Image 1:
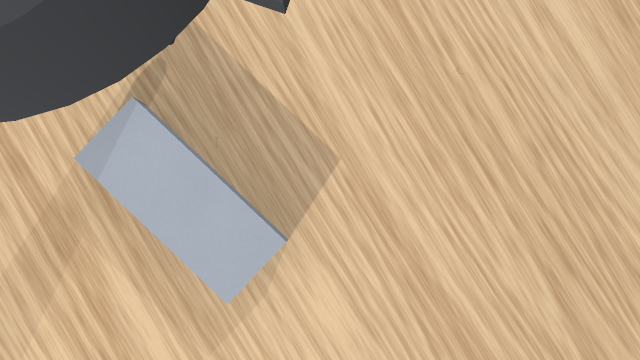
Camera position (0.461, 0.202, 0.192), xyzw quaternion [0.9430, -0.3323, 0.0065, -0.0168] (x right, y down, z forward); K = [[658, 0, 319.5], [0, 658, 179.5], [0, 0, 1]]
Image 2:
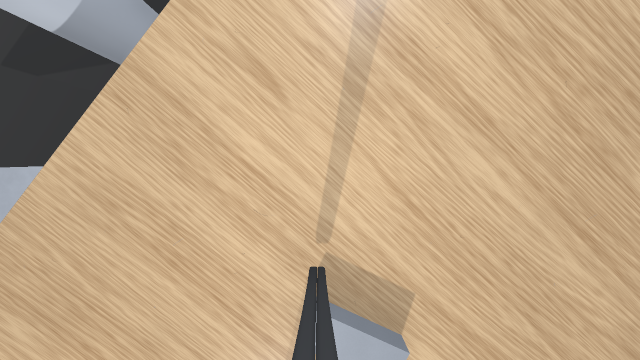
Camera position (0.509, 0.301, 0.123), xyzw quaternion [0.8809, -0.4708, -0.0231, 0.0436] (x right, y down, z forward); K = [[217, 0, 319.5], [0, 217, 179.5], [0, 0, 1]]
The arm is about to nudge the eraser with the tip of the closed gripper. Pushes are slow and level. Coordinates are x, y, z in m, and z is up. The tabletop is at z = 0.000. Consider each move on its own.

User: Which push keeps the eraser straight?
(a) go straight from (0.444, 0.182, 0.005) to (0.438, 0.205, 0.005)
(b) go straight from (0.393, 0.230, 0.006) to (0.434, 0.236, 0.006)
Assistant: (a)

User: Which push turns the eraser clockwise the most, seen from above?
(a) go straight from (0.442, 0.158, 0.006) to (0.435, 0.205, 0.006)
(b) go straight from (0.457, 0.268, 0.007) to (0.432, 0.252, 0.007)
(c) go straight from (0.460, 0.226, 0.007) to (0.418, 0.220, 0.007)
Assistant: (c)
